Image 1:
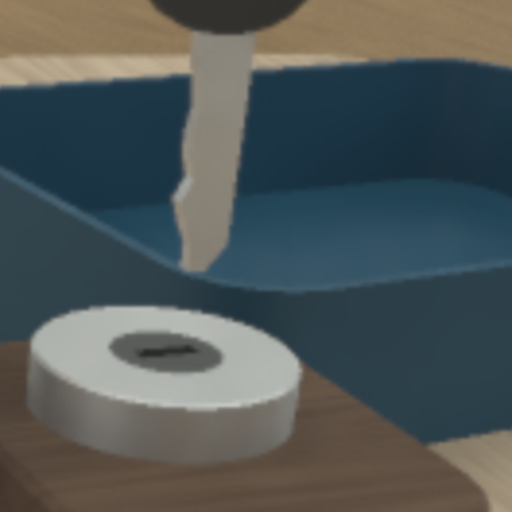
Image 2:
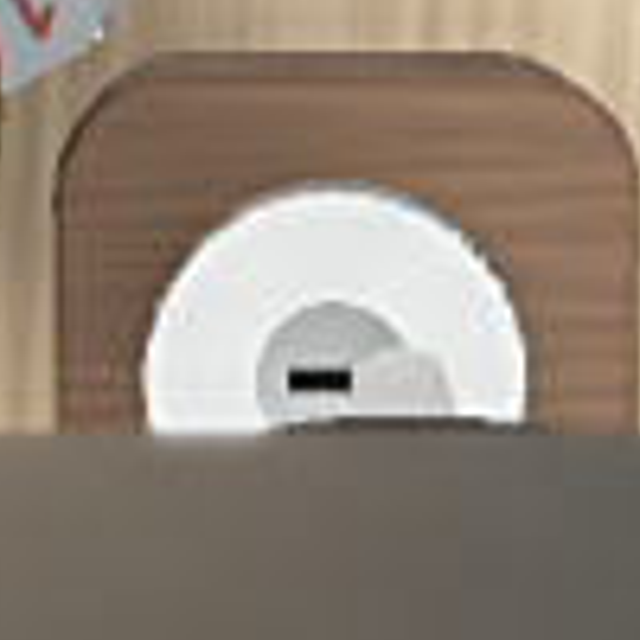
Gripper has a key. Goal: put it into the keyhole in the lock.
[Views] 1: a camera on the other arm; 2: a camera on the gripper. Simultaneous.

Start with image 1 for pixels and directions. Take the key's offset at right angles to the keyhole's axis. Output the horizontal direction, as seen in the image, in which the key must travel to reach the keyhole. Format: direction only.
left
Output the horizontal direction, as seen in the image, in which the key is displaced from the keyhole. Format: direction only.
right
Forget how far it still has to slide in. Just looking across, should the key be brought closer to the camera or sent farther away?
closer
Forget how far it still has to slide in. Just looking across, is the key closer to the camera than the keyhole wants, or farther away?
farther away
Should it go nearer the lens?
Yes
